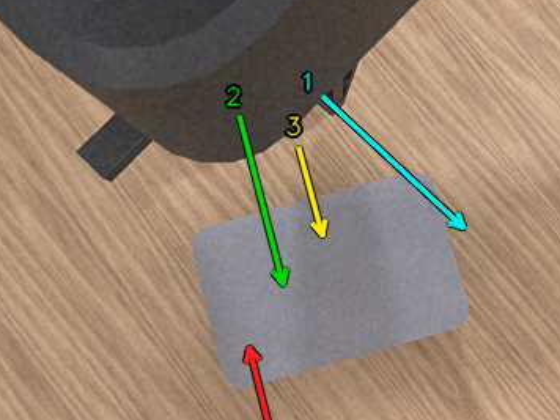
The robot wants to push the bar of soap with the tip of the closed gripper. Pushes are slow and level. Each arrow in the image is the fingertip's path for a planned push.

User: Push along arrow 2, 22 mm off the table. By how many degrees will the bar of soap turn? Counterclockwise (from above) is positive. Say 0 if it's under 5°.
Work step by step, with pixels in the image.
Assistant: The push goes from (239, 117) to (283, 283).
In the image, it goes mostly down.
The center of mass is at (330, 277).
The push's line passes left of the center of mass.
Pushing down, left of the center of mass, turns it counterclockwise.
Answer: 28
